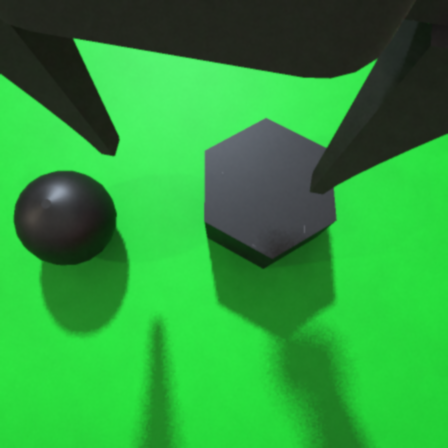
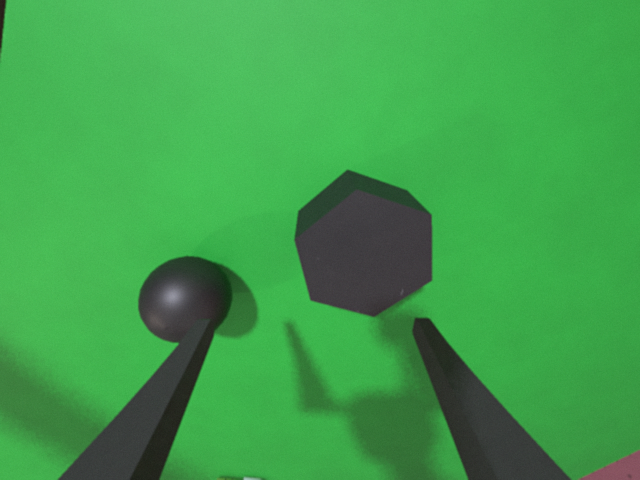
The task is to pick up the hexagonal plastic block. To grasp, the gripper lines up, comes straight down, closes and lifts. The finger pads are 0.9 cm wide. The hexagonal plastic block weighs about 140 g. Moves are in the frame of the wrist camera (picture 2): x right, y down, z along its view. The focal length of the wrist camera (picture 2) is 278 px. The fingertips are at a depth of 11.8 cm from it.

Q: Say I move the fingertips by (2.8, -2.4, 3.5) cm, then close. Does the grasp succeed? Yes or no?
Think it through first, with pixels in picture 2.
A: Open fingertips: (289, 261) and (443, 261)
Their height above the table: 3.3 cm
Way in: clear.
The fingers overlap it by 0.6 cm from their tips.
Width at the pads: 7.1 cm
Once gripped, the pads press on it about 10° from head-on.
Weight: about 140 g
Center of mass: (360, 243), 0.4 cm horizontally from the middle of where it's gripped
The pads can hold that.
Answer: Yes

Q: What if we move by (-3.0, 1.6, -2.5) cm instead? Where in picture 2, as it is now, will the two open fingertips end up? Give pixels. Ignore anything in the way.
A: (93, 396) and (348, 393)

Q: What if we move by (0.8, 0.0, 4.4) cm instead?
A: (255, 302) and (401, 301)
